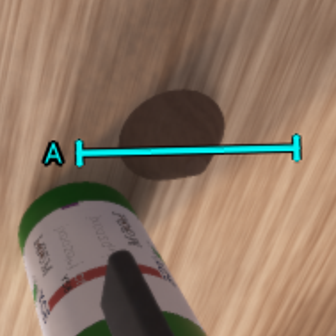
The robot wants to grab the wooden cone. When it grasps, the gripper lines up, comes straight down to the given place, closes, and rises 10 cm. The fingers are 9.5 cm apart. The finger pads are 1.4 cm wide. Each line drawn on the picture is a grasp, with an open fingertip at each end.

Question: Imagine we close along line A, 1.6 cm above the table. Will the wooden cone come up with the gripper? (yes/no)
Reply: no
